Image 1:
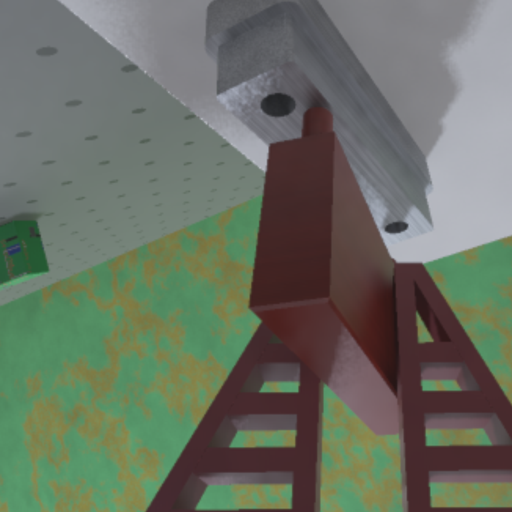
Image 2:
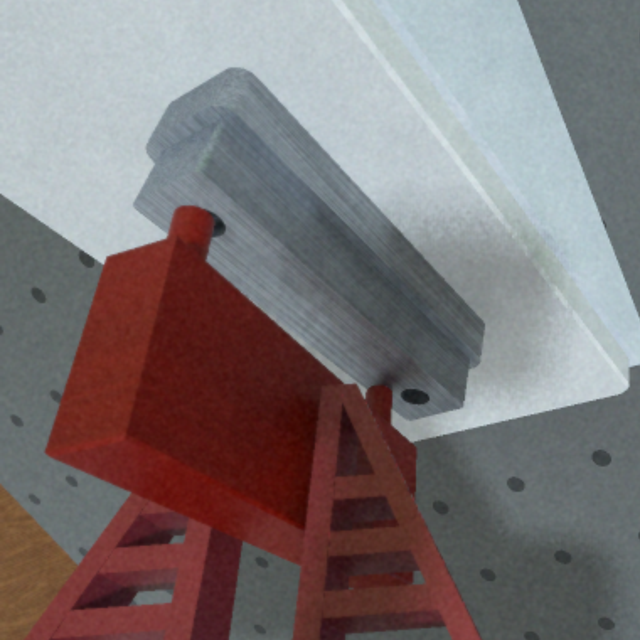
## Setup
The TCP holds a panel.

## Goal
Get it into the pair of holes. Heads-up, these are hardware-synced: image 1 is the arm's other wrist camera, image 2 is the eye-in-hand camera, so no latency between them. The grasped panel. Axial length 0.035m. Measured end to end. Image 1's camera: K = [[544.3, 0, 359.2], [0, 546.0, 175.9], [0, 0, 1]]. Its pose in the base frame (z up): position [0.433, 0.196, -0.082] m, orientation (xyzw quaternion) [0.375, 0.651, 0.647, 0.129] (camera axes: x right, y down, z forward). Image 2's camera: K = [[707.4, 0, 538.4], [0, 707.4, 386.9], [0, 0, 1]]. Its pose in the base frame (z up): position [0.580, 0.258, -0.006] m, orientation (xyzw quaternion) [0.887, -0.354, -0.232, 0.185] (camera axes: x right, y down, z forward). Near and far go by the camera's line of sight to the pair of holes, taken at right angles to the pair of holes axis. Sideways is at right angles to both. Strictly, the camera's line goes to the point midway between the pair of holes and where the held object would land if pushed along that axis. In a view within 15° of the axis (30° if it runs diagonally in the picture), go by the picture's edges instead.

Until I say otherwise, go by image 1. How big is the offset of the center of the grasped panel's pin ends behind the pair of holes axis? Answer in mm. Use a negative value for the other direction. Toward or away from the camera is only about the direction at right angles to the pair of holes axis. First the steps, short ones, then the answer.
Image 1: leading end at (357, 200), pair of holes at (348, 177)
Image 2: leading end at (304, 318), pair of holes at (325, 322)
Let g be the gap along the axis, d the offset away from image 1's camera, and s the offset to the right in image 1
s ≈ 1.2 mm
In image 1 it looks 4.5 mm out along the axis: 0.83 g + 0.56 d = 4.5
In image 2 it looks 0.3 mm out along the axis: 0.81 g - 0.5 d + 0.29 s = 0.3
Solving: g = 2.6 mm, d = 4.2 mm
Final answer: 4.2
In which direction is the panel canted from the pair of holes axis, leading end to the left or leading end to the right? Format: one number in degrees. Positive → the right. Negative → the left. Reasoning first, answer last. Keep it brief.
Leading end at (357, 200)
30 mm back along its center line: (358, 355)
If it were straight, that would be at (381, 357)
The difference has a component of 22.0 px to the left
At about 6.29 px/mm, that's 22.0 / 6.29 = 3.5 mm
Its rear end leans asin(3.5 / 30) = 7° that way, so its leading end points to the right
Final answer: 7
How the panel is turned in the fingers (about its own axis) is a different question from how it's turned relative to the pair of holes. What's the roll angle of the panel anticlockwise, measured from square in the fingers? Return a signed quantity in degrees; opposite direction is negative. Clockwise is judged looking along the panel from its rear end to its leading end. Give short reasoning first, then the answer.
Across its leading end, its midline runs from (346, 202) to (369, 198)
Square in the fingers, that would run from (345, 200) to (369, 200)
So it's rolled about 15° anticlockwise
Final answer: 15
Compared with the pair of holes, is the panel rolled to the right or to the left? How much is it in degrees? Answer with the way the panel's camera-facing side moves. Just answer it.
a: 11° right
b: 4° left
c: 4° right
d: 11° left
a
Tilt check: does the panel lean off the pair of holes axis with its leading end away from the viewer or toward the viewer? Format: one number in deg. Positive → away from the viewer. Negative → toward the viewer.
4
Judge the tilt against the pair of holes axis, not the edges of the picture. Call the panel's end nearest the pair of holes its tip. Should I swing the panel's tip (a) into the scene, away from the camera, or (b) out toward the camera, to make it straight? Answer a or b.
b
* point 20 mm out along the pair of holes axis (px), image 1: (361, 275)
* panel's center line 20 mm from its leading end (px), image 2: (289, 434)
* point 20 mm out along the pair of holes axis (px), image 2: (294, 430)
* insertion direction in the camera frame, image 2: [0.06, -0.83, 0.55]
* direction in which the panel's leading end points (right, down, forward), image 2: [-0.06, -0.86, 0.50]
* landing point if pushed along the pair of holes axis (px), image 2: (308, 305)
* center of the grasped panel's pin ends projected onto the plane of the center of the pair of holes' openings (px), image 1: (356, 189)
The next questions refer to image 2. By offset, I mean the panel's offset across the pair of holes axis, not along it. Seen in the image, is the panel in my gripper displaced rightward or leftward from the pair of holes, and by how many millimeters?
Leftward, 3.3 mm
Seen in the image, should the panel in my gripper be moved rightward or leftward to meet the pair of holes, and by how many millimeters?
Rightward, 3.3 mm
